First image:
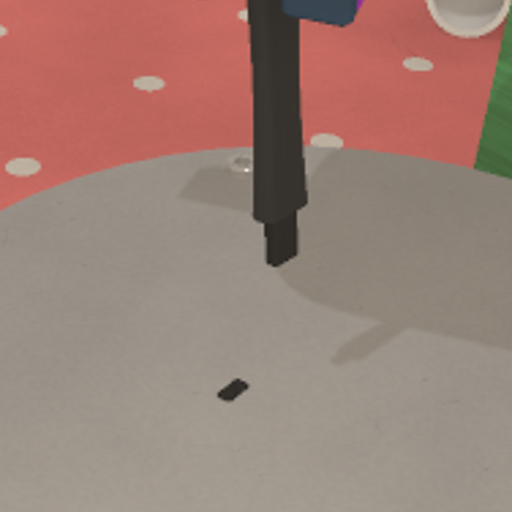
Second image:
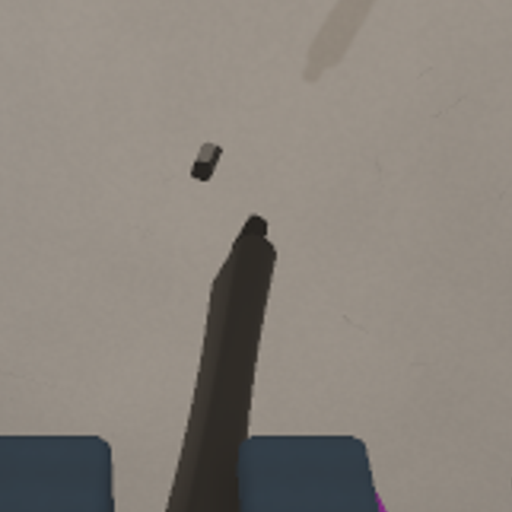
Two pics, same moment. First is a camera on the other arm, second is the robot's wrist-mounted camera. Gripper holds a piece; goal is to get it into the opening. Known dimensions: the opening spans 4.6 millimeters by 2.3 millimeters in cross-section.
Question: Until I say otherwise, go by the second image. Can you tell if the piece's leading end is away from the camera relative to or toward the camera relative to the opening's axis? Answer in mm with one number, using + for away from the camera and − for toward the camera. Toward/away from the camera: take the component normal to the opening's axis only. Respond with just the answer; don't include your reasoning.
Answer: -2.9
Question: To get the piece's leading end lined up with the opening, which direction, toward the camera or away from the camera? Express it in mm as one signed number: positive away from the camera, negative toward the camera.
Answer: 2.9
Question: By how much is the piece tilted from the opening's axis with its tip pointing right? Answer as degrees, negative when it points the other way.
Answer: 8
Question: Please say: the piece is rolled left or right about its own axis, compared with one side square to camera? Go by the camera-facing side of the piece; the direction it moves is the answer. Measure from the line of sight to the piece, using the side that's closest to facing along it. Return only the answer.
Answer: right
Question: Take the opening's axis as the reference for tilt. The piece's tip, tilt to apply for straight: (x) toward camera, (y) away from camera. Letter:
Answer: x
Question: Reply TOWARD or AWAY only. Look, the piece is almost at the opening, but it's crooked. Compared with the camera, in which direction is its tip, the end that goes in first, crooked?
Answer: AWAY
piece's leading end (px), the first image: [282, 258]
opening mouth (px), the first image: [233, 390]
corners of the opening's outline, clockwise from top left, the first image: [214, 395], [237, 377], [251, 385], [229, 403]
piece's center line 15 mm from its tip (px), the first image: [277, 132]
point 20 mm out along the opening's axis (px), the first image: [243, 253]
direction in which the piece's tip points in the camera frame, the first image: [0.08, 0.76, 0.64]
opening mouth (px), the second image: [206, 162]
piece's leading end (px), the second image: [250, 233]
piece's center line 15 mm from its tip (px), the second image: [231, 339]
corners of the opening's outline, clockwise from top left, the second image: [203, 140], [224, 147], [208, 183], [188, 176]
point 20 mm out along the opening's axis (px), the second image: [206, 275]
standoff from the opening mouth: 18.2 mm
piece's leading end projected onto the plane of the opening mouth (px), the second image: [242, 136]
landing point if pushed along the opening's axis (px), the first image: [269, 382]
